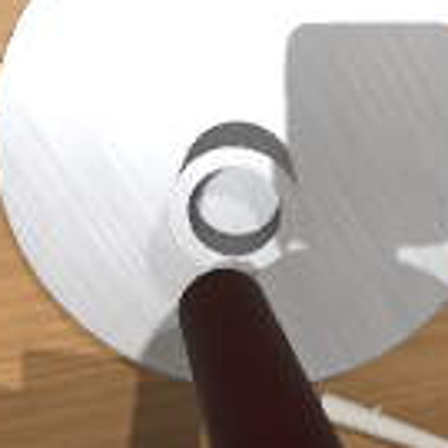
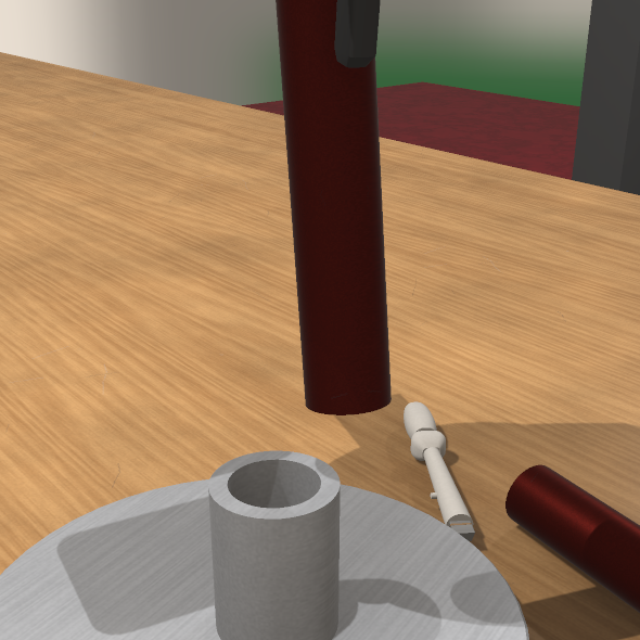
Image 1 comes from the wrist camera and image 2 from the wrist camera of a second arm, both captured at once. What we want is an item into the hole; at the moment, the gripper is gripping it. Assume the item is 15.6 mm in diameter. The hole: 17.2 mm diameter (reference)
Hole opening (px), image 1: x=234, y=211
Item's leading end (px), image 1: x=222, y=310
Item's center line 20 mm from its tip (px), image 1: x=239, y=354
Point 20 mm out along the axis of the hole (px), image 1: x=231, y=241
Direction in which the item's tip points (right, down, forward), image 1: [-0.25, -0.28, 0.93]
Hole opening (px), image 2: x=274, y=482
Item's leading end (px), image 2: x=348, y=401
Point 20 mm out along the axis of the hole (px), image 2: x=272, y=383
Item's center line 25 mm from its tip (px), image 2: x=339, y=264
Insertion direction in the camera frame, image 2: [0.01, 0.90, 0.43]
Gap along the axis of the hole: 14.2 mm
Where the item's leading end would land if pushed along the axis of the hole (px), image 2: x=347, y=469
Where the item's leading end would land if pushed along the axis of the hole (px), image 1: x=225, y=285

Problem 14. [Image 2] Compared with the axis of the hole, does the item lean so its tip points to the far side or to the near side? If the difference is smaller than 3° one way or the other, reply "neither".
Near side

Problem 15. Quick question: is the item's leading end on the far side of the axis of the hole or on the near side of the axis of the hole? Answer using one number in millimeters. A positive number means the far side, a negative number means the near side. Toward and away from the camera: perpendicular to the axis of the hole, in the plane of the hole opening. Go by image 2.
4.8

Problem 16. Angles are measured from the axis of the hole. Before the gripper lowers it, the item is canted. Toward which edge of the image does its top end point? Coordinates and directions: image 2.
Left

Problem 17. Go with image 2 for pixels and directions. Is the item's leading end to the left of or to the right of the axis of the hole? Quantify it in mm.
Right, 13.5 mm

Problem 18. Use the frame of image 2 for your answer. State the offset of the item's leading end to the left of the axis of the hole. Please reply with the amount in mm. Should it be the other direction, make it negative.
-13.5

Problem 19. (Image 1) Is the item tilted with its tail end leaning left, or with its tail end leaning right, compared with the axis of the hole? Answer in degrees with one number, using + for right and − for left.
9.4

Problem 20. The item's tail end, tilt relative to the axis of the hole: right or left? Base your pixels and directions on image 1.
Right
